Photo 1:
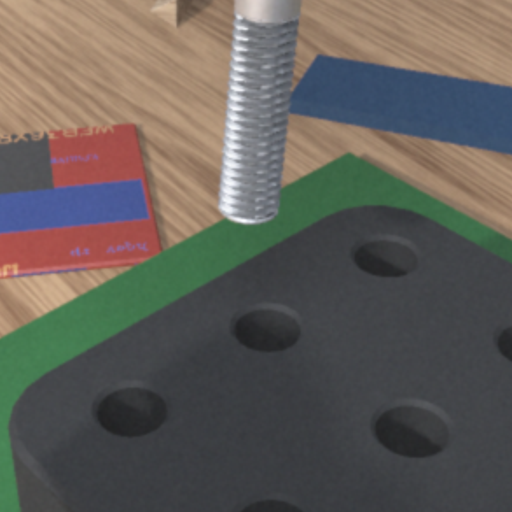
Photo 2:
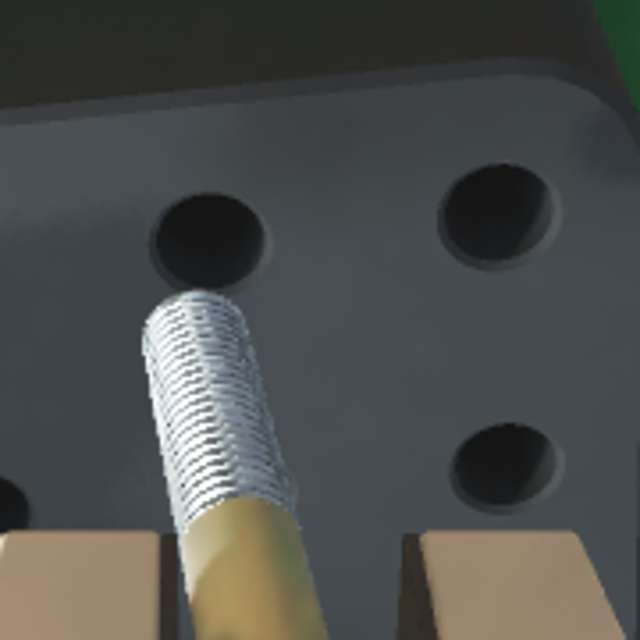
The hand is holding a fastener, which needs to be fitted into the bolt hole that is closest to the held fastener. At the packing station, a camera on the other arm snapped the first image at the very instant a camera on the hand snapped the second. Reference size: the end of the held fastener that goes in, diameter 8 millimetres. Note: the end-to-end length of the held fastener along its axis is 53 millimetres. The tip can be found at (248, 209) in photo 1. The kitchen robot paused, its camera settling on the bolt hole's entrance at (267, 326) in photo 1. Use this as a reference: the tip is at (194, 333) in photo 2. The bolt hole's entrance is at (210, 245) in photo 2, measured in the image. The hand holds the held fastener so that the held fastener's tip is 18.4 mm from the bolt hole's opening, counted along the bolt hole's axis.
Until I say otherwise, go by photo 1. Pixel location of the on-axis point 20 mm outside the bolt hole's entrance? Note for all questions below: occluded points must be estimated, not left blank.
(271, 206)

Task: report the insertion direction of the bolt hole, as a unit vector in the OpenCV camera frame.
[0.05, 0.78, 0.63]

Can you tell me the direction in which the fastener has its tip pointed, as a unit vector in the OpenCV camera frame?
[-0.03, 0.83, 0.56]

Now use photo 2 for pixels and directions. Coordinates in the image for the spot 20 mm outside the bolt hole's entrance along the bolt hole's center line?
(212, 378)

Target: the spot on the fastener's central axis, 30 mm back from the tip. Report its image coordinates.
(247, 575)

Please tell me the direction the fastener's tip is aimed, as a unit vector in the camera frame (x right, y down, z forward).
[-0.11, -0.54, 0.83]

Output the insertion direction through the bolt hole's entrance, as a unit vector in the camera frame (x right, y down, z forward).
[0.00, -0.57, 0.82]

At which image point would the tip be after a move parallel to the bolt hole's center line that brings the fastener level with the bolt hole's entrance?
(194, 214)

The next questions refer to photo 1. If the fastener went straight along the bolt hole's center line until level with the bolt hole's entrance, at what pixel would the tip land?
(246, 319)

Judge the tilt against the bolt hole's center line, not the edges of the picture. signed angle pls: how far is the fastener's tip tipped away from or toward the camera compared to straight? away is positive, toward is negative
-5.4°

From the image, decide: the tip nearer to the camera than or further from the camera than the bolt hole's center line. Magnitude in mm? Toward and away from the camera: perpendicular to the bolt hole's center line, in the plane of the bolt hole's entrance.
further, 1.5 mm

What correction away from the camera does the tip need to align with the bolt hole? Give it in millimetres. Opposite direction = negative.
-1.5

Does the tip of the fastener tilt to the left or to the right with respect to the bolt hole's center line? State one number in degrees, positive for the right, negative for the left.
-3.8

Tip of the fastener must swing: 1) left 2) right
2

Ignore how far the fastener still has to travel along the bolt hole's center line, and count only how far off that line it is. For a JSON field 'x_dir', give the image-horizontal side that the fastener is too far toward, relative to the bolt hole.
left

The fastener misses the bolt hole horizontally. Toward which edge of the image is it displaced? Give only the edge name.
left
